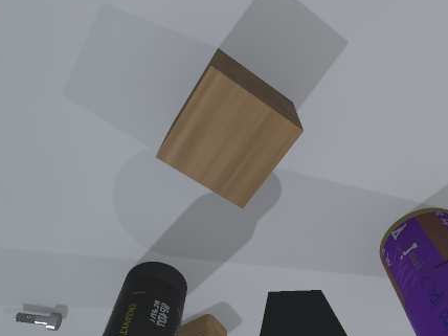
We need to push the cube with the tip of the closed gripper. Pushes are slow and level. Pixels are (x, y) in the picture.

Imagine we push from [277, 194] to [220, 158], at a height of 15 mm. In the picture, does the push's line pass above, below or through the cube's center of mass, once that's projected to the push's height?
Below it

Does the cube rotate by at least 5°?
Yes.
